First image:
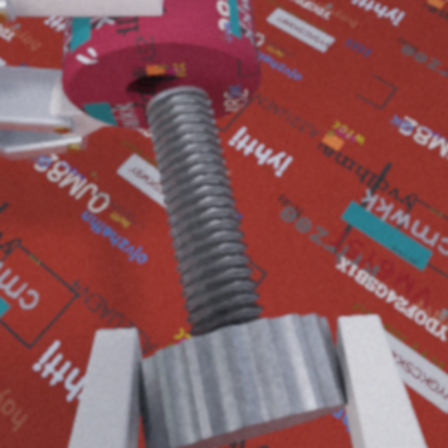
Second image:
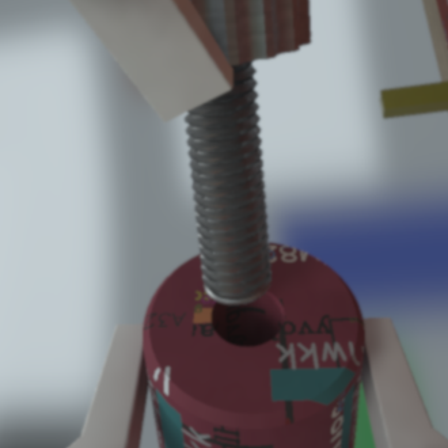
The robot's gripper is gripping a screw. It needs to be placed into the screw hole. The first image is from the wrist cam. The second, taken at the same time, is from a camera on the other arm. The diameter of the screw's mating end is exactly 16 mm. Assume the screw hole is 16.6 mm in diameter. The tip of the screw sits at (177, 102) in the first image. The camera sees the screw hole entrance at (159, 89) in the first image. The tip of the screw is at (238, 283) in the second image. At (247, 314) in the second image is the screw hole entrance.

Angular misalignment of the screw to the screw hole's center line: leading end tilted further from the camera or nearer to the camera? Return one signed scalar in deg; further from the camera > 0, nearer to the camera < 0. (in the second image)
-9
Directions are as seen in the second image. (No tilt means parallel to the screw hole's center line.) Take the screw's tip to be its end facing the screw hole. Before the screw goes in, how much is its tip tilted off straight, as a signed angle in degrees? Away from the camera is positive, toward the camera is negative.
-9°
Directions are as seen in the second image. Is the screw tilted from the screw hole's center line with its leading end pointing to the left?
no
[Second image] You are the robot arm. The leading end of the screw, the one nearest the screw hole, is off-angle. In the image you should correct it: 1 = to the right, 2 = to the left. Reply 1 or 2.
2
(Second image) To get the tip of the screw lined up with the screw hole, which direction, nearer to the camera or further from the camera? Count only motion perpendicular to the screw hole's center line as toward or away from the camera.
nearer
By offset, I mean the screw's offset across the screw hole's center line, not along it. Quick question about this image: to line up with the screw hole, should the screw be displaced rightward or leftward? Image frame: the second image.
It should be displaced rightward.
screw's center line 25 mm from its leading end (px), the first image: (199, 198)
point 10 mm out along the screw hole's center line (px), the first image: (160, 126)
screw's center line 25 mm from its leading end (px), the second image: (228, 184)
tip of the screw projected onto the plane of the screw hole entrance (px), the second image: (238, 299)
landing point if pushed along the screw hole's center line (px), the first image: (176, 84)
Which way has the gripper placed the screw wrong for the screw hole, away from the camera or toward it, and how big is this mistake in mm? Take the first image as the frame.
Toward the camera, 2.3 mm.
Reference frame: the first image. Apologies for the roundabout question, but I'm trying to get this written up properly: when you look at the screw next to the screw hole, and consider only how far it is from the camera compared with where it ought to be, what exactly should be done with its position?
Move it farther from the camera
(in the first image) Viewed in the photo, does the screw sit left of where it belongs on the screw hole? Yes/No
No
